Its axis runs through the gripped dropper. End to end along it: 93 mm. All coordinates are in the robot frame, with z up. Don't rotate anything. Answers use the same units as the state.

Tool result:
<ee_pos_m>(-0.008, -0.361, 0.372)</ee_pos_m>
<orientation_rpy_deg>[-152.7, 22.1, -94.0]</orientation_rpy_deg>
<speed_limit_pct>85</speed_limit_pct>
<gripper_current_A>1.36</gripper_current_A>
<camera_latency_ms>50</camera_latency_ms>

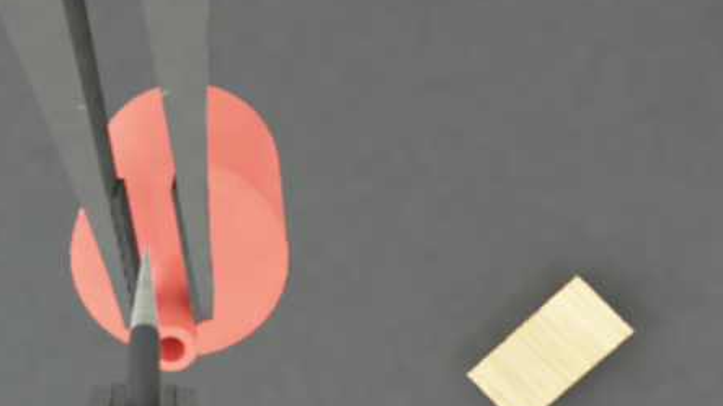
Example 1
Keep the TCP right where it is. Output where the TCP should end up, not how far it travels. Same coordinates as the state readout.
(-0.008, -0.361, 0.372)
